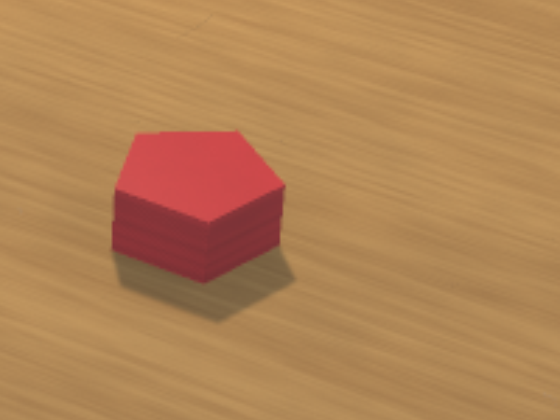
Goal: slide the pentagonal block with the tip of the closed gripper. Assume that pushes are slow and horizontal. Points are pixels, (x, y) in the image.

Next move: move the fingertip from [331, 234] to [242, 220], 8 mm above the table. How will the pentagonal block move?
It slides along with almost no turn.

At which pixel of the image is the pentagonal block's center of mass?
[194, 201]

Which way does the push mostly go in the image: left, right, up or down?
left
